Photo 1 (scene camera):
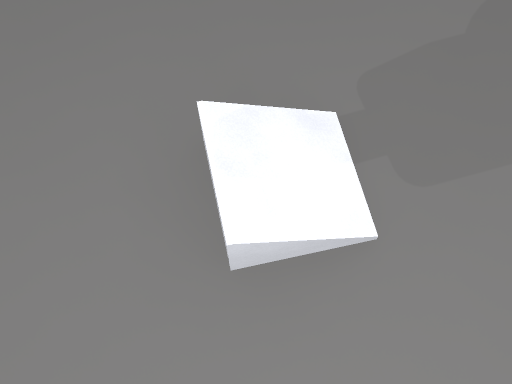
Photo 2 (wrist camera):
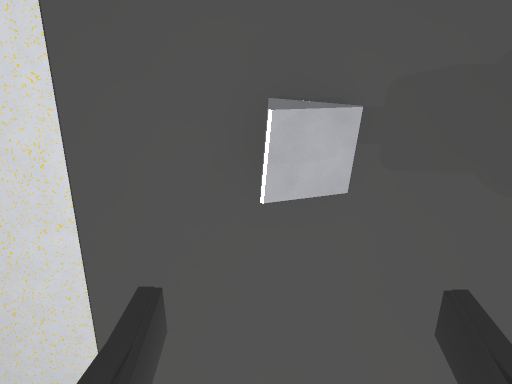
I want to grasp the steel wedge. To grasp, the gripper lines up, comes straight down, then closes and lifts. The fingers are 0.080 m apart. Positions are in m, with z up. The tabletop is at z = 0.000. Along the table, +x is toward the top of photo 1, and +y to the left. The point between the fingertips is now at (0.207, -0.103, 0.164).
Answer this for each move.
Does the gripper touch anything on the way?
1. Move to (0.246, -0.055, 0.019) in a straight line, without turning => No
